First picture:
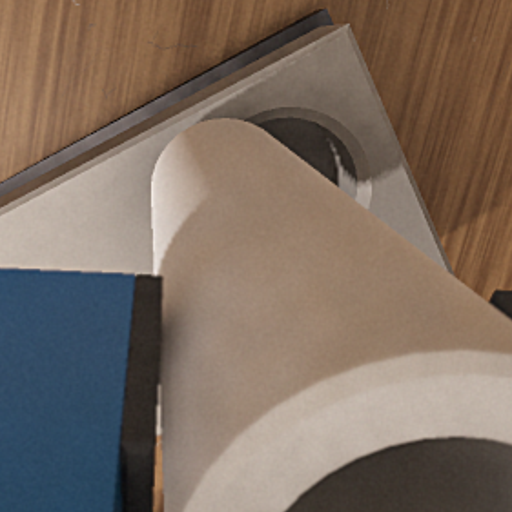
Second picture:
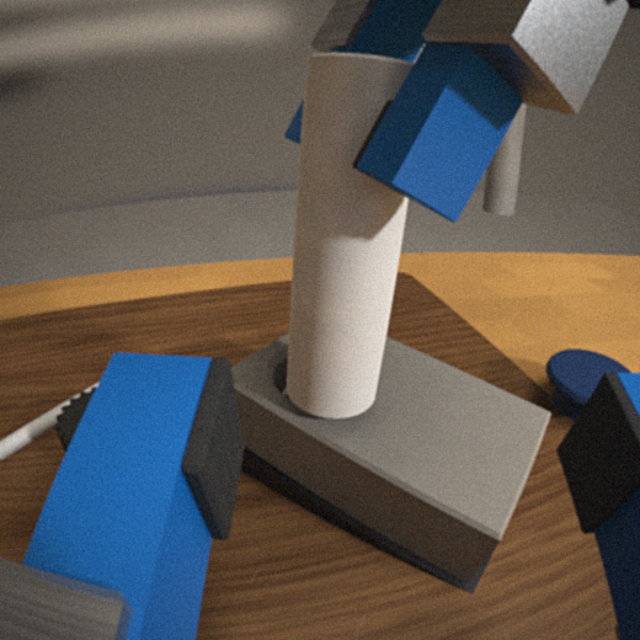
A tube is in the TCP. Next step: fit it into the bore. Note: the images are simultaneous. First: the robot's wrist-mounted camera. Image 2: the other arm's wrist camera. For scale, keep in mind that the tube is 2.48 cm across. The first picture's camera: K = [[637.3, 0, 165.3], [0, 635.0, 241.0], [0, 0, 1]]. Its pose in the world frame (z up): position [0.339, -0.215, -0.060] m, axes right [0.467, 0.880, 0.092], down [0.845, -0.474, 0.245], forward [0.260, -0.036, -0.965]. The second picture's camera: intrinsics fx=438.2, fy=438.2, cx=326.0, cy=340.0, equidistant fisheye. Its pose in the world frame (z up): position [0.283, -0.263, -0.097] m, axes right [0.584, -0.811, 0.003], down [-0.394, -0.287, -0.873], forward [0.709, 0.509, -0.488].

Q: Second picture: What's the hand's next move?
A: Swing the tube's back end 2° toward the viewer, pivoting on its tip. Move the tube 4.8 mm to the left and 10.6 mm away from the viewer. Then guide it straight in.
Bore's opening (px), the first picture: (286, 193)
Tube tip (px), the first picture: (222, 190)
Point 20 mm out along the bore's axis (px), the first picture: (308, 223)
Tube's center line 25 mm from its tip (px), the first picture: (243, 231)
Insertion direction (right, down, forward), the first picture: [0.01, -0.30, 0.95]
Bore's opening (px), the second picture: (316, 372)
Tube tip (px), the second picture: (331, 389)
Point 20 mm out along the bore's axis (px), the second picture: (322, 315)
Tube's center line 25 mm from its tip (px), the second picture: (340, 309)
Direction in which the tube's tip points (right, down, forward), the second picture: [-0.08, 0.86, 0.51]
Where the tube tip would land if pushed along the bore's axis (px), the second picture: (330, 396)
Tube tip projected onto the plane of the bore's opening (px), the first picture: (221, 186)
